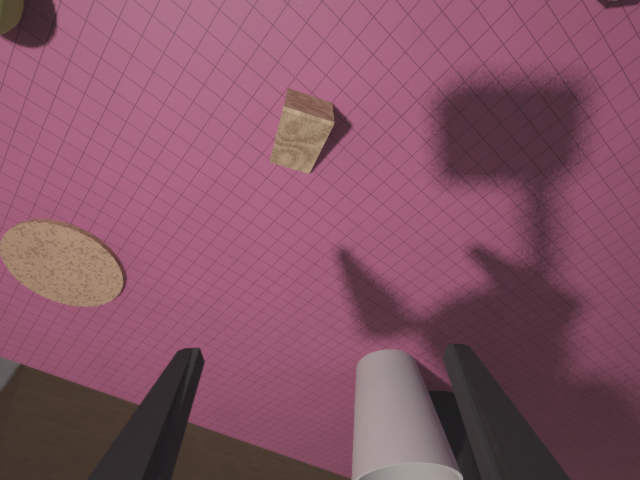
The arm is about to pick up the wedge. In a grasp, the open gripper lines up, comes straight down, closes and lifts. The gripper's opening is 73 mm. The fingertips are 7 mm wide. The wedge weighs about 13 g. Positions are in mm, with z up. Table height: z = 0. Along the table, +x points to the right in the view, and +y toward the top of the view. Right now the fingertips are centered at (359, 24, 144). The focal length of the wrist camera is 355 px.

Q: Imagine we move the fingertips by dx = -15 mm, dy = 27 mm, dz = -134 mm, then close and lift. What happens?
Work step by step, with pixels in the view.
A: Open fingertips: (228, 117) and (359, 114)
Their height above the table: 10 mm
Way in: clear.
The fingers overlap it by 23 mm from their tips.
Width at the pads: 27 mm
Once gripped, the pads press on it about 10° from head-on.
Weight: about 13 g
Center of mass: (301, 129), 9 mm horizontally from the middle of where it's gripped
The pads can hold that.
Answer: It's held firmly, and lifts cleanly.

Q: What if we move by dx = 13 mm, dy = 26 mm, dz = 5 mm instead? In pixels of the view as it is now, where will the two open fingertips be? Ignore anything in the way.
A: (229, 307) and (523, 302)

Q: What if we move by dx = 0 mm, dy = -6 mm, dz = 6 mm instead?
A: (201, 384) and (446, 381)

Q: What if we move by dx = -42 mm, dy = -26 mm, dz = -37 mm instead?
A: (139, 315) and (309, 313)

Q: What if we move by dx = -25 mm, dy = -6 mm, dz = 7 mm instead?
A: (118, 386) and (364, 382)
